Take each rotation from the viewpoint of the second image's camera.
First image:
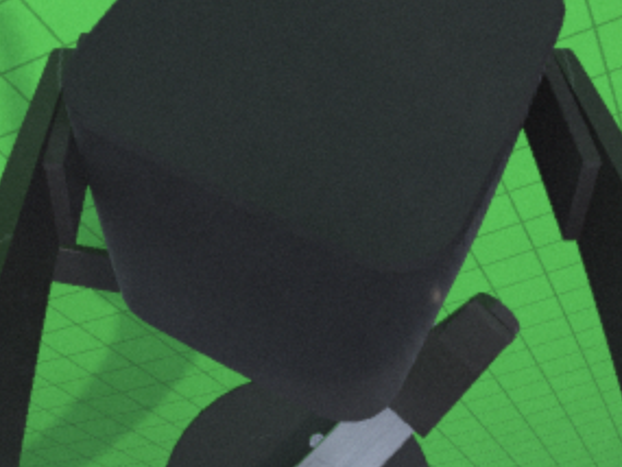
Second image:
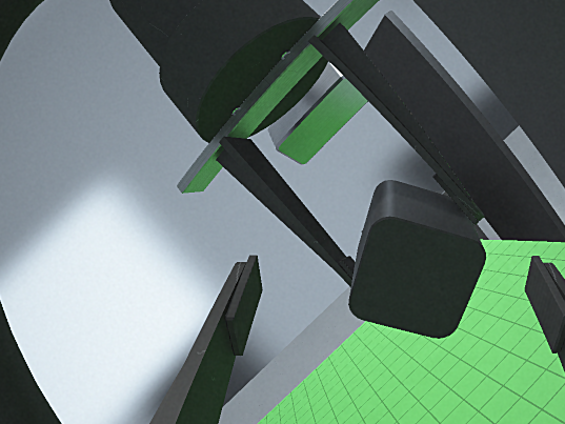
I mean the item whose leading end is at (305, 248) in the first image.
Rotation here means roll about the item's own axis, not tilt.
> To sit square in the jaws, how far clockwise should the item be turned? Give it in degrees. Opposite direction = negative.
30
